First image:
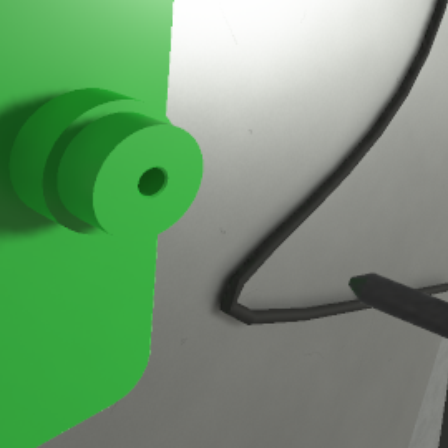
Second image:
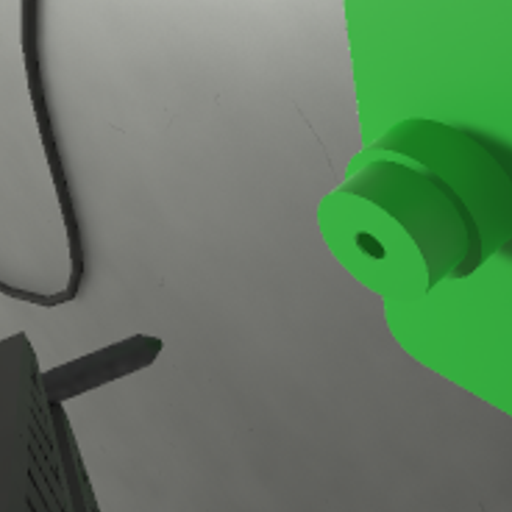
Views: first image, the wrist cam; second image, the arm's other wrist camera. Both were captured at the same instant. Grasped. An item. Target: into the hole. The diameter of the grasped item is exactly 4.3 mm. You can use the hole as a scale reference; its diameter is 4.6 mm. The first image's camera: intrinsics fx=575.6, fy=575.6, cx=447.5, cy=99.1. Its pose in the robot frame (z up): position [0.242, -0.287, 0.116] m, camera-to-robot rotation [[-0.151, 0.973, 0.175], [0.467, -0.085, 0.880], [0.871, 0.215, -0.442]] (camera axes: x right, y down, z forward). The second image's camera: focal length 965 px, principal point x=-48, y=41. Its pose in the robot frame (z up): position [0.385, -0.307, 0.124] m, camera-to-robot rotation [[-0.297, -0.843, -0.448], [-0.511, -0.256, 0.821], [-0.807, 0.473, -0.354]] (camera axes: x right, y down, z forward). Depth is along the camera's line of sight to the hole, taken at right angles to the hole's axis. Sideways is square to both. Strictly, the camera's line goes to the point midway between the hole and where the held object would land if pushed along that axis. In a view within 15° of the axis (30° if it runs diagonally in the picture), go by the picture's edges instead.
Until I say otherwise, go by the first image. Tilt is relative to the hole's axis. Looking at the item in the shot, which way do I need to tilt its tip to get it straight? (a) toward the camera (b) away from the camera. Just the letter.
b
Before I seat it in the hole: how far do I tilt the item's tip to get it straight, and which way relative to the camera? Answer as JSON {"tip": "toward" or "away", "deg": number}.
{"tip": "away", "deg": 15}
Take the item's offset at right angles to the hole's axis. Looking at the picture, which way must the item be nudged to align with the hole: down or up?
Up
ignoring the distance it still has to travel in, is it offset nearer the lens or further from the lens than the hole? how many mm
further from the lens, 7.6 mm
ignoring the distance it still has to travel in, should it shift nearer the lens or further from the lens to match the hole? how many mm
nearer the lens, 7.6 mm
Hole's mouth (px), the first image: x=153, y=182
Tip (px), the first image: x=350, y=281
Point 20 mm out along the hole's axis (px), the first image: x=243, y=221
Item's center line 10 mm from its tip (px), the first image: x=416, y=307
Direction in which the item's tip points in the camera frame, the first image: [-0.93, -0.30, 0.20]
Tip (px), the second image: x=161, y=342
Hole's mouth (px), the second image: x=370, y=246
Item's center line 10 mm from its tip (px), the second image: x=95, y=369
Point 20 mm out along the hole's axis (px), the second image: x=277, y=325
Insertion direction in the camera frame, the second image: [0.81, -0.47, 0.35]
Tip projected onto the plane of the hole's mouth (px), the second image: x=334, y=204
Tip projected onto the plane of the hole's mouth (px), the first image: x=181, y=205
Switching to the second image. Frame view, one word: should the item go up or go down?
down
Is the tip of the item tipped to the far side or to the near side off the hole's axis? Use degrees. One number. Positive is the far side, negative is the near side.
-3
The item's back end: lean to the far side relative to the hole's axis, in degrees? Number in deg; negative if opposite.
3
